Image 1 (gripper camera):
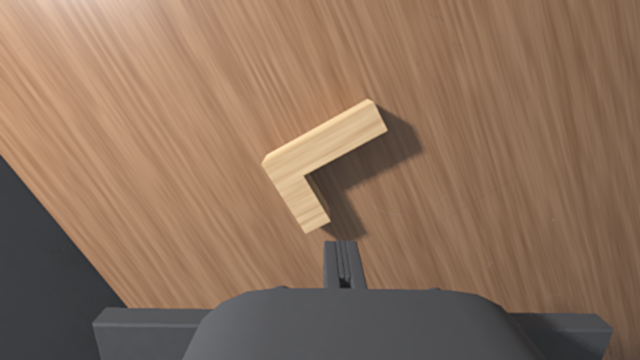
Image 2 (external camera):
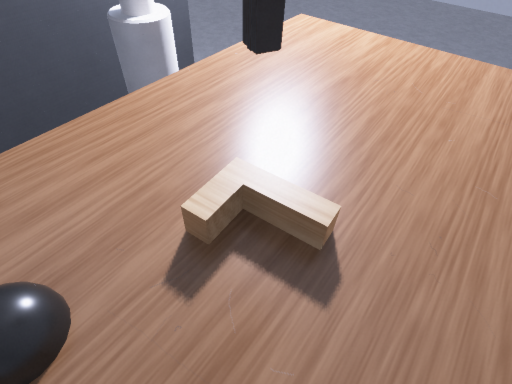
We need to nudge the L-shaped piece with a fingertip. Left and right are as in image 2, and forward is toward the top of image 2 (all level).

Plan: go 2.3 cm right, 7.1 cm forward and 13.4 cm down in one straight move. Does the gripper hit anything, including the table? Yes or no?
Yes
